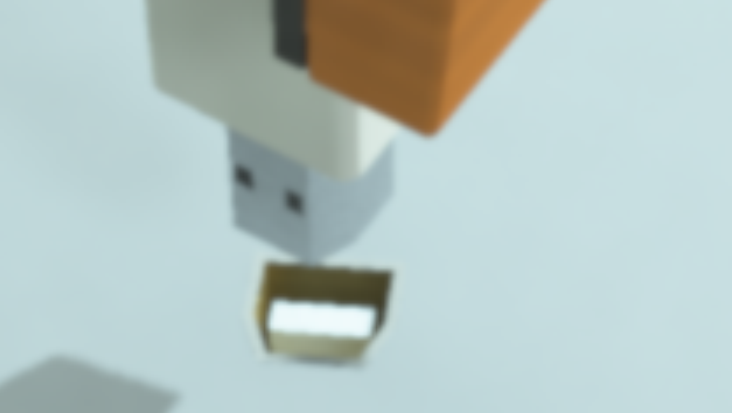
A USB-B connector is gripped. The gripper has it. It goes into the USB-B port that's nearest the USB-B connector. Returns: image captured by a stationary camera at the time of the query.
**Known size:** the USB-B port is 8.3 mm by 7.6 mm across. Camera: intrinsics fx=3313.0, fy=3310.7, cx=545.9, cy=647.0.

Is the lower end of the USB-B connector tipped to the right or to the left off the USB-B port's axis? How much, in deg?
Left, 2°
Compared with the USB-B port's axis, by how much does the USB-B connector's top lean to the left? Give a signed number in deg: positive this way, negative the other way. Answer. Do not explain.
-2
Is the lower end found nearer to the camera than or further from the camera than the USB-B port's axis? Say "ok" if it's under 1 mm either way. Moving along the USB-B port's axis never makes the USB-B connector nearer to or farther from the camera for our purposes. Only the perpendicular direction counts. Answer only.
ok
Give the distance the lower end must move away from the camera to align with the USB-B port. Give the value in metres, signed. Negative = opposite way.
-0.0006
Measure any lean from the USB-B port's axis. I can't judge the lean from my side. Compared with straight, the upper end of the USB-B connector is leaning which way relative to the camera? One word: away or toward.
toward
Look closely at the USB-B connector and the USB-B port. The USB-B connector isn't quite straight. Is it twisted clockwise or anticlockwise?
clockwise
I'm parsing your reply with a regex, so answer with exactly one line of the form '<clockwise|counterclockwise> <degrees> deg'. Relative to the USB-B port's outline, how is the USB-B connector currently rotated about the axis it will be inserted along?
clockwise 25 deg
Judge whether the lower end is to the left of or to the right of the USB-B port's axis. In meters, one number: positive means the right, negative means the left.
-0.0004
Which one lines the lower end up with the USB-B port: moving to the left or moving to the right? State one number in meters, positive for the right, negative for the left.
0.0004
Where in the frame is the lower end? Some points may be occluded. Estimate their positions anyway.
x=305, y=208
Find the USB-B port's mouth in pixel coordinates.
x=321, y=310
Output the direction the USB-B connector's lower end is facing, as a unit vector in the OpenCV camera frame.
[-0.04, 0.51, 0.86]
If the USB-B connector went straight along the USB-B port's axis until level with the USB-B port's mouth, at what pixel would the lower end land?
x=314, y=304
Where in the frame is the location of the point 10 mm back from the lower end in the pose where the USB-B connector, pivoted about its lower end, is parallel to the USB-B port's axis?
x=294, y=89
